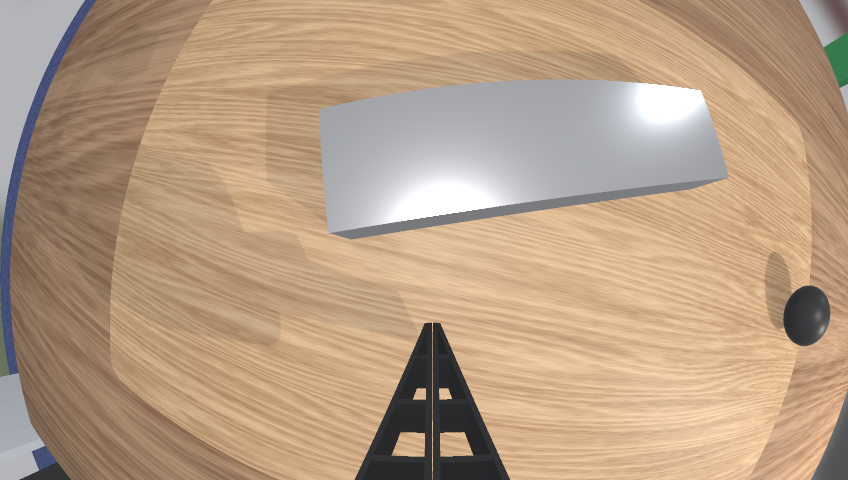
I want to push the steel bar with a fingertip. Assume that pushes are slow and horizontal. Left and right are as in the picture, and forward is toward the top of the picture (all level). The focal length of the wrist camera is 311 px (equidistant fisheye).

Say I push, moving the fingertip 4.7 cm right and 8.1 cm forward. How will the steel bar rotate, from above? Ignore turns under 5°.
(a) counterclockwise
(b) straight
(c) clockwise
c
